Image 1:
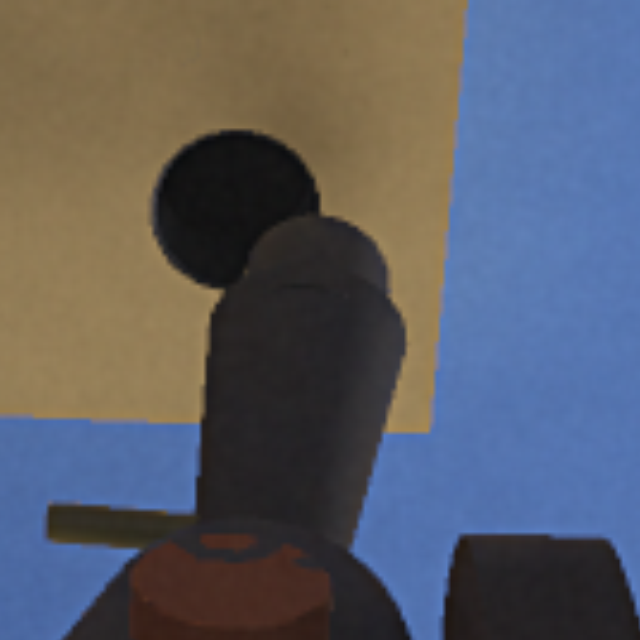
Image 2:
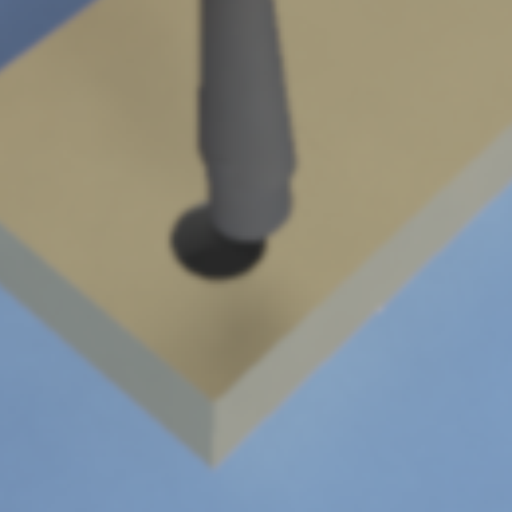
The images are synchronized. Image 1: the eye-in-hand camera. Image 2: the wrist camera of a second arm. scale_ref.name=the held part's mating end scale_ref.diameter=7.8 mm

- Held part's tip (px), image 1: (316, 282)
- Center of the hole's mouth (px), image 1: (235, 211)
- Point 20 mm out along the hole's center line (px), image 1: (237, 352)
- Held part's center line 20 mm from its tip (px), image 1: (289, 440)
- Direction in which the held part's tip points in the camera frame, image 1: [0.10, -0.42, 0.90]
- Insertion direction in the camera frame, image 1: [0.00, -0.43, 0.90]
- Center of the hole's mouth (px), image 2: (218, 239)
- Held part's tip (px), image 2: (250, 208)
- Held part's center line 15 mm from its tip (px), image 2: (243, 95)
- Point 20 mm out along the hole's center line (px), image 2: (222, 105)
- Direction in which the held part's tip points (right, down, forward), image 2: [0.02, 0.80, 0.60]
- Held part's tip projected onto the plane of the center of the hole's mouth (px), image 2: (248, 267)
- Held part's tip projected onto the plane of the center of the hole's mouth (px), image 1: (311, 221)

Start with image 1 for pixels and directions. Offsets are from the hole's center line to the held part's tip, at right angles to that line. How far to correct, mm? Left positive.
4.2 mm

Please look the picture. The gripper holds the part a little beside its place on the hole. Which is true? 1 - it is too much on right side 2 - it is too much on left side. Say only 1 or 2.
1

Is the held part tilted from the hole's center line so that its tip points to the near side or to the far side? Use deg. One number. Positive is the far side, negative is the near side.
0.5

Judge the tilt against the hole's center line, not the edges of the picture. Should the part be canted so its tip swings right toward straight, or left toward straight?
Left

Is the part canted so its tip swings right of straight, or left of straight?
Right

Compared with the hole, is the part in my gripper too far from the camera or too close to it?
It's too far from the camera.

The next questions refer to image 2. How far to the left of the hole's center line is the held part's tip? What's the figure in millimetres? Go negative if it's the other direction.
-2.9

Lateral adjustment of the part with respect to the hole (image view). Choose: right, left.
Left
